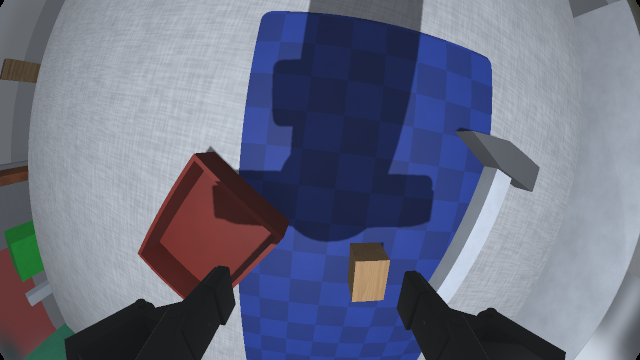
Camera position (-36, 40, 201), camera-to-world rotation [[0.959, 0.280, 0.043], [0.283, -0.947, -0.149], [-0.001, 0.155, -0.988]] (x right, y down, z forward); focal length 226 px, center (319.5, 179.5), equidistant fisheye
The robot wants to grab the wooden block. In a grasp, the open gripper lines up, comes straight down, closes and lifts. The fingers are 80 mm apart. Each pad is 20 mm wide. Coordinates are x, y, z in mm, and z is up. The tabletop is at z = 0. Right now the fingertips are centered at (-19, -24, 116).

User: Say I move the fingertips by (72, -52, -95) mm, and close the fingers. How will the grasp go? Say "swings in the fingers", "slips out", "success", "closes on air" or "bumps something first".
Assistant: success

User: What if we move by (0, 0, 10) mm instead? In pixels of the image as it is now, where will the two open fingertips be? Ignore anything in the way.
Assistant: (225, 299) and (406, 303)

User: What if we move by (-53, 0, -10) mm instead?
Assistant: (157, 240) and (293, 256)

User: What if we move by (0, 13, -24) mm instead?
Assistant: (250, 244) and (395, 247)

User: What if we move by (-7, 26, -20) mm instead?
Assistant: (240, 222) and (396, 226)
